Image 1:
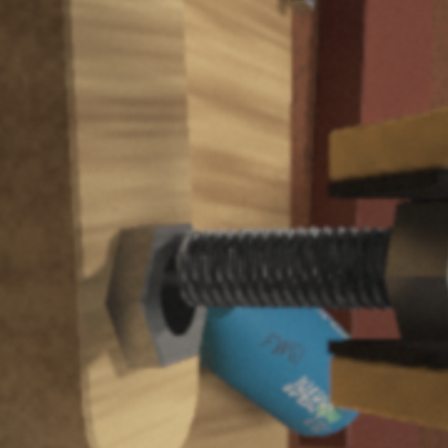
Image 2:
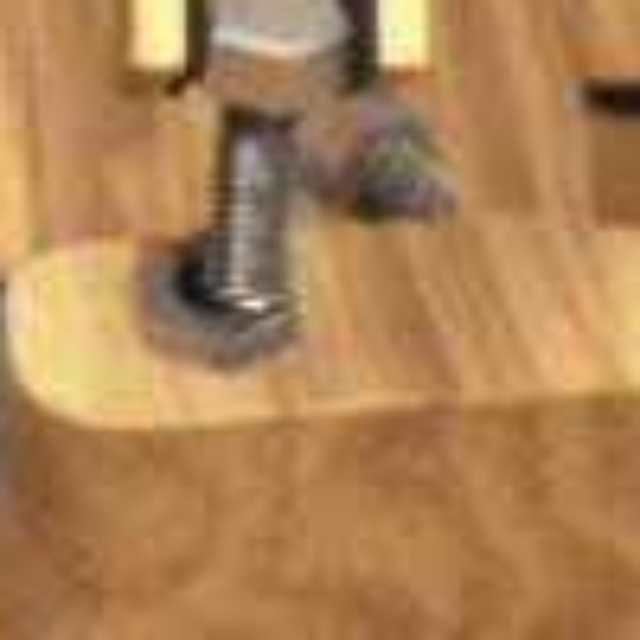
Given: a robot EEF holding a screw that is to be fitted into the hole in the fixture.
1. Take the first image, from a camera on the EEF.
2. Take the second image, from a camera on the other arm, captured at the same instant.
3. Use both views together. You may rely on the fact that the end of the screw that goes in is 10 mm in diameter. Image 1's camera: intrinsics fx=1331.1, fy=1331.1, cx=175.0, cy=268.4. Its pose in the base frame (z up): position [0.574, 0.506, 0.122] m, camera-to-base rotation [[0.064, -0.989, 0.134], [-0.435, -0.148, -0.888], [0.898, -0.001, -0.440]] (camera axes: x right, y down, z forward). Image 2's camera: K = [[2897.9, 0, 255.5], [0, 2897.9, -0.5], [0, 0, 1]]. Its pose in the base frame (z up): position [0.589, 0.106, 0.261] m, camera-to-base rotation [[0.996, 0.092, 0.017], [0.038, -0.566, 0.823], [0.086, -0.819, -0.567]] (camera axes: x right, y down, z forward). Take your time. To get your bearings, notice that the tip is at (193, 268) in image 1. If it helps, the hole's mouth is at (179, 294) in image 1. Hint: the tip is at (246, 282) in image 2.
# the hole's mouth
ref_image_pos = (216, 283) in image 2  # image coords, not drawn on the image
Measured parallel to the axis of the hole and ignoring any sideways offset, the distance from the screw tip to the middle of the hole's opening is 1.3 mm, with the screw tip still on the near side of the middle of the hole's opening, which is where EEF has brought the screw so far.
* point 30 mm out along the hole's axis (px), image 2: (238, 68)
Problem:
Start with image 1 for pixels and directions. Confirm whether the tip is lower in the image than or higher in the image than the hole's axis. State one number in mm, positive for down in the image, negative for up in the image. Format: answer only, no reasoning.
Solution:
-3.2
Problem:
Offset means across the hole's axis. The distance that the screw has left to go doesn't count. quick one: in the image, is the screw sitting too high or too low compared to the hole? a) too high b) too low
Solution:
a
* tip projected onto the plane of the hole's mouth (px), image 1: (184, 268)
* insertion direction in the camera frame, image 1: [-0.90, 0.00, 0.44]
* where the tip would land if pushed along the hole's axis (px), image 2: (245, 291)
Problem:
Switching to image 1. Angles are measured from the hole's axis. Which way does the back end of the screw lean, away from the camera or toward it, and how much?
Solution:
Toward the camera, 3.2 degrees.
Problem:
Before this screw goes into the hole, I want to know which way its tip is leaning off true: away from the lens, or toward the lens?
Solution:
Away from the lens
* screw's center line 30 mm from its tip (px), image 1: (423, 268)
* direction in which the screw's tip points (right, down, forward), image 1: [-0.87, 0.00, 0.49]
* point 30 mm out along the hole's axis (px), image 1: (413, 296)
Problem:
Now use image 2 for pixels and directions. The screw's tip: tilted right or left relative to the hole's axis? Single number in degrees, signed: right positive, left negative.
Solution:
0.6
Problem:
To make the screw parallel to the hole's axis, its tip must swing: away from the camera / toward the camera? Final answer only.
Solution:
away
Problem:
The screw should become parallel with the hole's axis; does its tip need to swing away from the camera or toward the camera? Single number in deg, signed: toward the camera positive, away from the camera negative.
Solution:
-3.1
